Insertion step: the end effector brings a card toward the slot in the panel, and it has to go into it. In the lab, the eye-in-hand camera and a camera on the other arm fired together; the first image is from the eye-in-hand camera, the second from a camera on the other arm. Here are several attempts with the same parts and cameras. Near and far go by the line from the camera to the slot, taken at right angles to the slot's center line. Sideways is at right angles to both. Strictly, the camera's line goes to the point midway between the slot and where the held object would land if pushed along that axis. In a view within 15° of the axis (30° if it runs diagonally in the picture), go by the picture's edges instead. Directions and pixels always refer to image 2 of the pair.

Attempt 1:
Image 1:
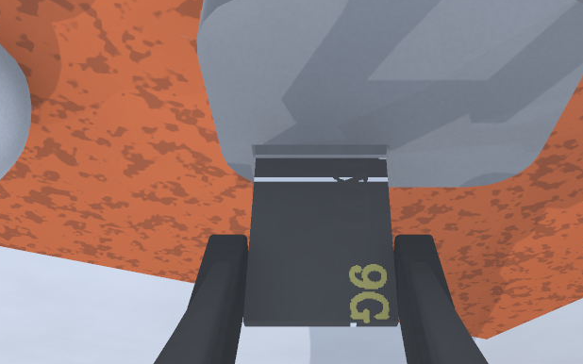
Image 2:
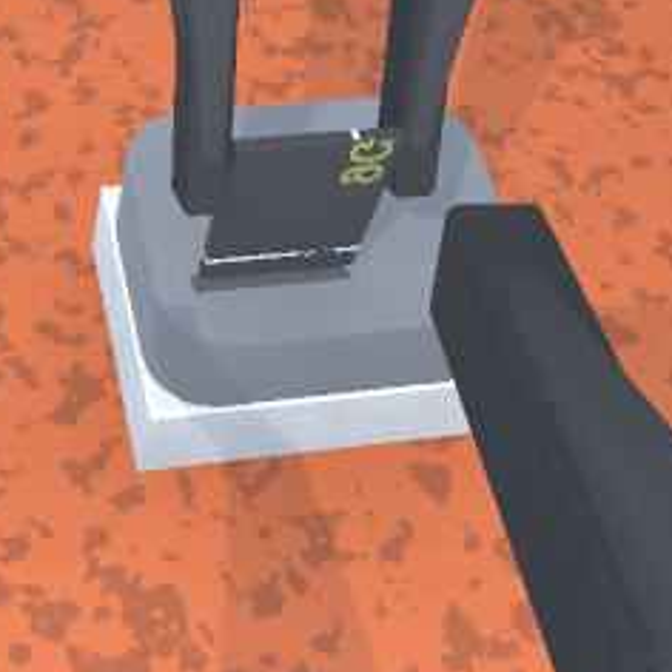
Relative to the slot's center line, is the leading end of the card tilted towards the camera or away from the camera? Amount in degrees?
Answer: 0 degrees
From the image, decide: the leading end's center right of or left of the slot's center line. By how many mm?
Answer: 0 mm
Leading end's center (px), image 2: (275, 267)

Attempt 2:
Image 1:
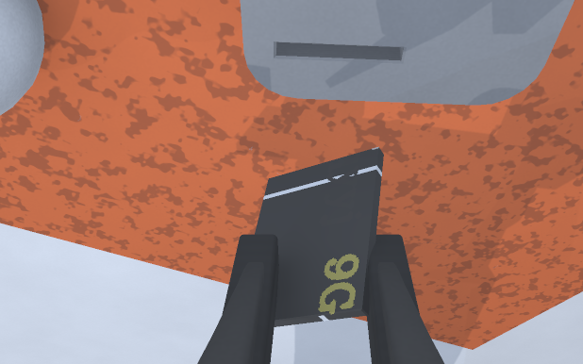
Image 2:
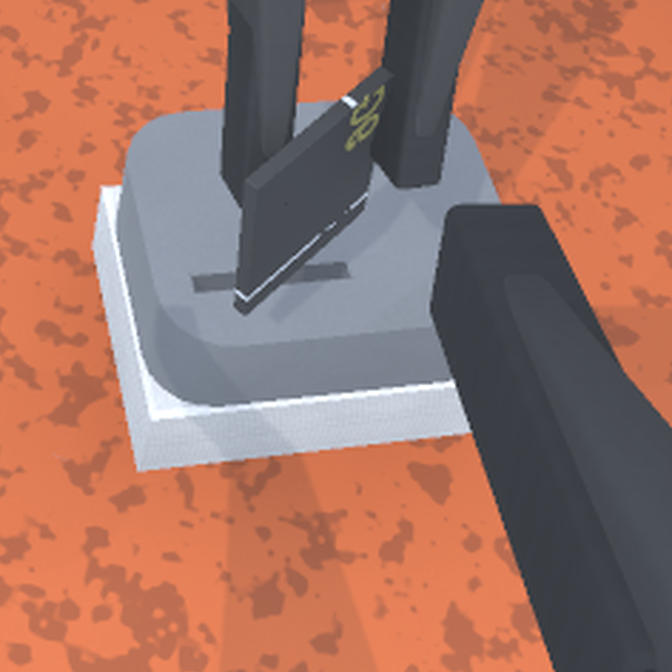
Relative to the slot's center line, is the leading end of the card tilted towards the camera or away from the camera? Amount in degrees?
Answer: 6 degrees away
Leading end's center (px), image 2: (299, 259)

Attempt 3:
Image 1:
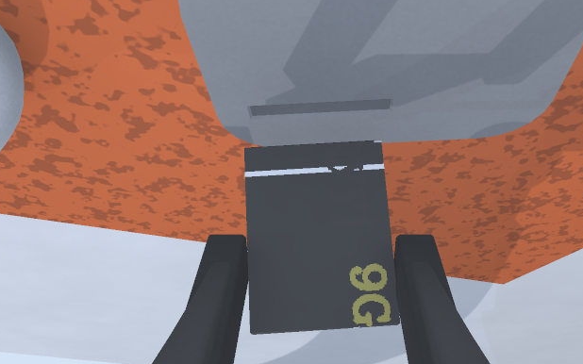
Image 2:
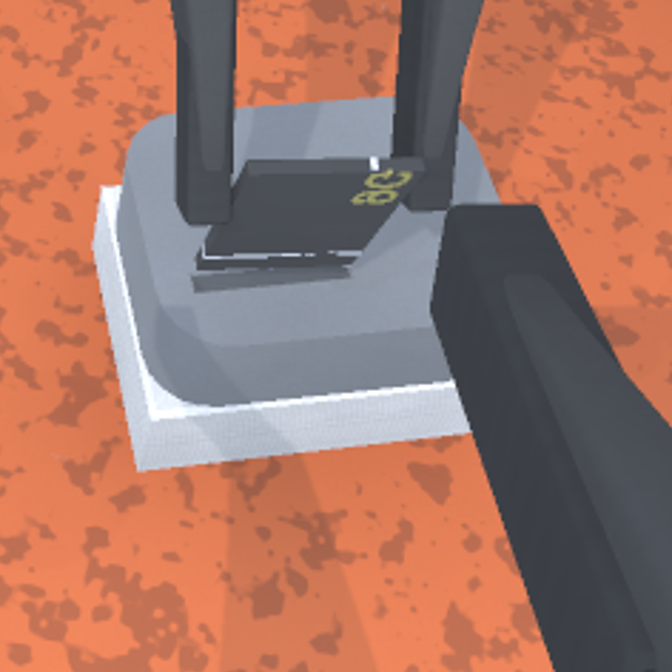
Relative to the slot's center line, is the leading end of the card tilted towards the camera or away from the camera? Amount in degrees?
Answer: 8 degrees away
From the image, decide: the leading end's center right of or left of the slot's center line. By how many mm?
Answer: 1 mm left
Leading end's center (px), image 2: (273, 262)

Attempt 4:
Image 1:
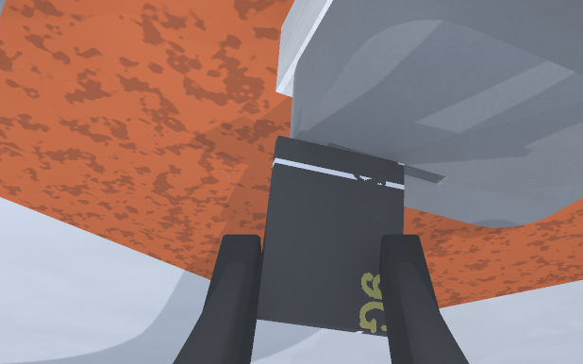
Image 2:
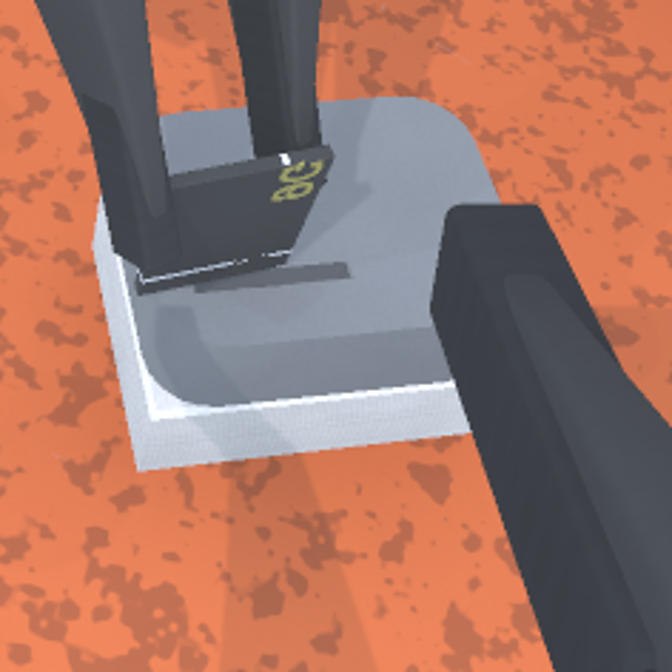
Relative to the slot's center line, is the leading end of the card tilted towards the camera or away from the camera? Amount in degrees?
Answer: 5 degrees away
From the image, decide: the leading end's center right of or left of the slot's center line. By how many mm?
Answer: 9 mm left
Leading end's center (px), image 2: (209, 275)
